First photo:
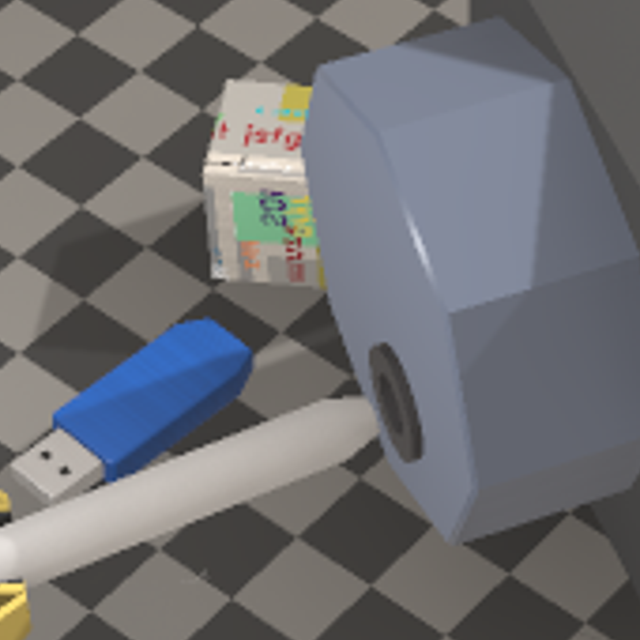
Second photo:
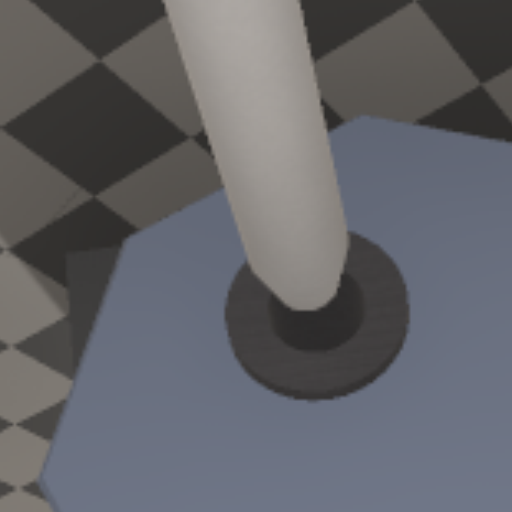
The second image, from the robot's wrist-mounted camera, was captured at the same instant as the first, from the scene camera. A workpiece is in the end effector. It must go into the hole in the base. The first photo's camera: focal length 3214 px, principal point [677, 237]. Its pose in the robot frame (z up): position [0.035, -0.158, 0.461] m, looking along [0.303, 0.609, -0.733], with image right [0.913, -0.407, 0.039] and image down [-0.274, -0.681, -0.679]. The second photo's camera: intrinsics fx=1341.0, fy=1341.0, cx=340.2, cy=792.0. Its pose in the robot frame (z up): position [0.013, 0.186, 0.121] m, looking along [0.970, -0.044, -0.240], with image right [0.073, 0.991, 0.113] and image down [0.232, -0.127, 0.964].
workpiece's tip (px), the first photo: [371, 415]
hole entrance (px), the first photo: [390, 404]
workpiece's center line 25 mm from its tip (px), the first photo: [238, 468]
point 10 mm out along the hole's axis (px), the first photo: [336, 421]
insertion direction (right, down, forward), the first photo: [0.91, -0.27, 0.30]
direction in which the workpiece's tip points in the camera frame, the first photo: [0.88, -0.35, 0.31]
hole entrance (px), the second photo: [316, 308]
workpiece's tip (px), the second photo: [308, 284]
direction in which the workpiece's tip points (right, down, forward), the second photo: [0.14, 0.26, 0.95]
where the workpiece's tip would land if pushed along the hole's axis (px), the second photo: [311, 304]
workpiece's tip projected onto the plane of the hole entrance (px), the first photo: [391, 408]

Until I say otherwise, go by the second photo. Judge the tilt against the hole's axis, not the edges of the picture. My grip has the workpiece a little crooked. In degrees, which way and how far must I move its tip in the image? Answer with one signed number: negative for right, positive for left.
4°

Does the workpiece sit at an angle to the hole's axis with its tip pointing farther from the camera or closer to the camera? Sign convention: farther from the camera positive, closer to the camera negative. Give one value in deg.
-3
